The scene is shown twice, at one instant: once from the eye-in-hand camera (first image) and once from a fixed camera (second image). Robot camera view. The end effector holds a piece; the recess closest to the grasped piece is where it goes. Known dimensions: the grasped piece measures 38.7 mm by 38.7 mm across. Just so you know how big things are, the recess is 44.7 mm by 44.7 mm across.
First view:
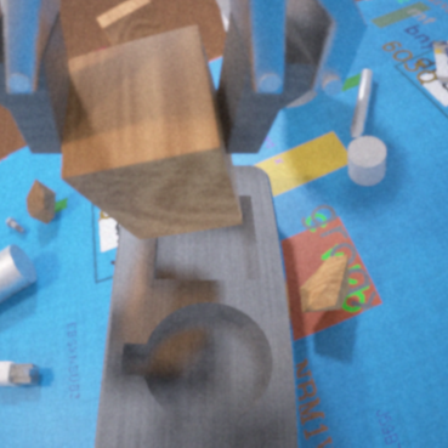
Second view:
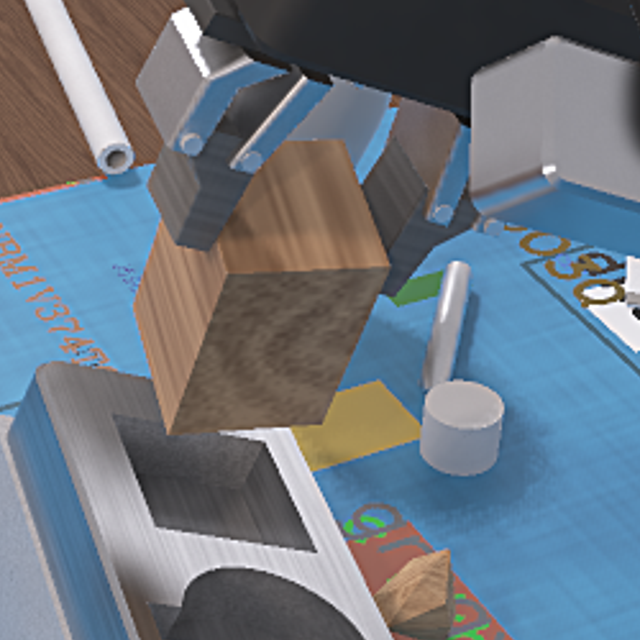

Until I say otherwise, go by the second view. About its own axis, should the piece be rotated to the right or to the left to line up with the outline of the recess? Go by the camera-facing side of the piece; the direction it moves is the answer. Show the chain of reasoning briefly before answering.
Across its tip, its midline runs from [149, 370] to [300, 361]
Matched to the recess, that would run from [148, 366] to [301, 365]
So it's rolled about 4° to the right
So: Left

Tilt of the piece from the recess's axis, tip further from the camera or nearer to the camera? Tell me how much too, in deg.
Further, 22°

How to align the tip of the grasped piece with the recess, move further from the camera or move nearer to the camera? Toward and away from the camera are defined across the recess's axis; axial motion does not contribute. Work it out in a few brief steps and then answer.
The second view: tip at [226, 365], recess at [213, 482]
The first view: tip at [185, 183], recess at [206, 234]
Let g be the gap along the axis, d the offset away from the second view's camera, and s the offset to the right in the second view
s ≈ -10.1 mm
In the second view it looks 26.2 mm out along the axis: 0.86 g + 0.5 d = 26.2
In the first view it looks 17.9 mm out along the axis: 0.54 g + 0.78 d - 0.32 s = 17.9
Solving: g = 32.7 mm, d = -3.8 mm
So: Further

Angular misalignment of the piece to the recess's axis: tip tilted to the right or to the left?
Right
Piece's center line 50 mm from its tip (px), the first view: [143, 114]
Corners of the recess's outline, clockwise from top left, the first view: [158, 194], [250, 195], [260, 279], [153, 279]
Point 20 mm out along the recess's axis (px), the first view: [210, 208]
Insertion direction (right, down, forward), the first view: [0.05, 0.67, 0.74]
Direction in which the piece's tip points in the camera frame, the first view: [0.31, 0.41, 0.86]
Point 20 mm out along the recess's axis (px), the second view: [245, 418]
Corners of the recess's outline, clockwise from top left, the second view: [110, 413], [265, 441], [318, 553], [155, 527]
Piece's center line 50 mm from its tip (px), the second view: [277, 230]
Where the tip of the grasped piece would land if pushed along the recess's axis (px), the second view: [173, 470]
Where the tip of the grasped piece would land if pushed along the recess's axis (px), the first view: [182, 230]

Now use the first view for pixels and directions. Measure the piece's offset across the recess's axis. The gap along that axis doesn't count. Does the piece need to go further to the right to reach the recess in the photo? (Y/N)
Y

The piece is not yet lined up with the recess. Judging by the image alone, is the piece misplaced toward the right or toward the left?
Toward the left
